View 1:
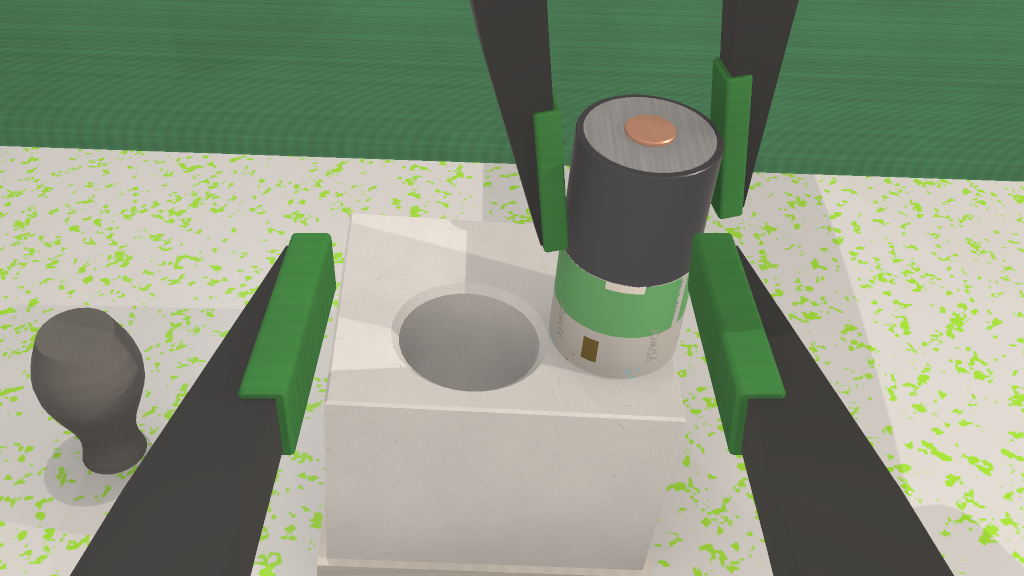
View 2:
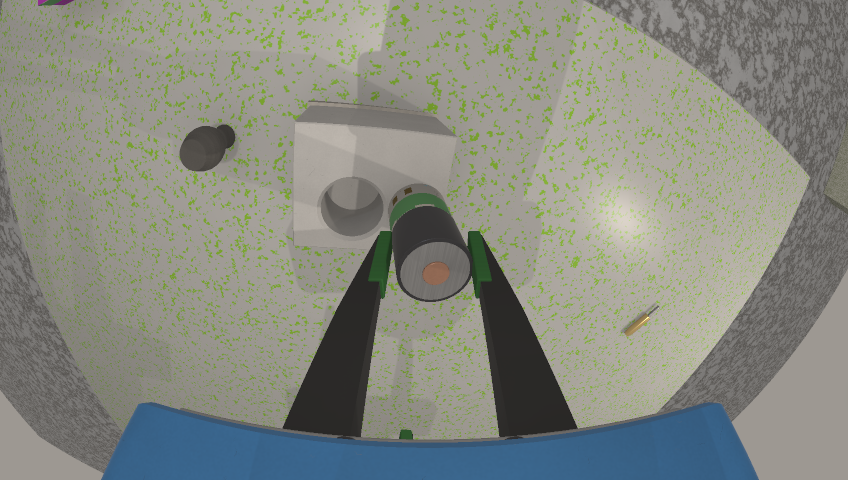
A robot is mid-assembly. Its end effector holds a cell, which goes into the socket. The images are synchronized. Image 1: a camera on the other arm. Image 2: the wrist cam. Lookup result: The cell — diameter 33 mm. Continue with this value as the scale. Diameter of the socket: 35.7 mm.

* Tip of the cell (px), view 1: (612, 333)
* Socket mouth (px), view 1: (470, 334)
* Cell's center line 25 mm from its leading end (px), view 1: (626, 258)
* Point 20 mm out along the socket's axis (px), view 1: (476, 274)
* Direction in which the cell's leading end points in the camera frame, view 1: [-0.08, 0.75, 0.66]
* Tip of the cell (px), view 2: (417, 210)
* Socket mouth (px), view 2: (352, 210)
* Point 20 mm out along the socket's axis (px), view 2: (351, 226)
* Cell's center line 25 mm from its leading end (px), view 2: (423, 231)
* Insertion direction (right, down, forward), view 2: [-0.18, -0.52, 0.84]
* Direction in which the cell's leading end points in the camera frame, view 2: [-0.16, -0.52, 0.84]
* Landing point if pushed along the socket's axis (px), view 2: (416, 209)
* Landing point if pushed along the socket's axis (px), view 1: (612, 334)

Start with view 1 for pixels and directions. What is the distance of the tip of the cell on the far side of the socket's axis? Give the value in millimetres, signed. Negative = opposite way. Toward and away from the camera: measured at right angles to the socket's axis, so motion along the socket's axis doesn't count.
8.4

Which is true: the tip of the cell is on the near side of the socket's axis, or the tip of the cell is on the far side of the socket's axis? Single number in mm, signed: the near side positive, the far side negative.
-8.4

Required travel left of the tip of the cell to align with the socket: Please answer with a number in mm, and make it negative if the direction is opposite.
35.7

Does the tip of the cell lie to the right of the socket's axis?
Yes

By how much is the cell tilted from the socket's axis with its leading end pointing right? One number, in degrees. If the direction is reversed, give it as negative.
1

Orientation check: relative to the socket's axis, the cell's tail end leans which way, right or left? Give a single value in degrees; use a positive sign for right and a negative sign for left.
-1

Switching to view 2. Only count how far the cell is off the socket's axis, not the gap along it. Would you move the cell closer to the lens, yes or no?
Yes

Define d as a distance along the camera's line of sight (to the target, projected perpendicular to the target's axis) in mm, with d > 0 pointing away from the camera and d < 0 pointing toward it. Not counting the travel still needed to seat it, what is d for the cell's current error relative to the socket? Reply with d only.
6.2
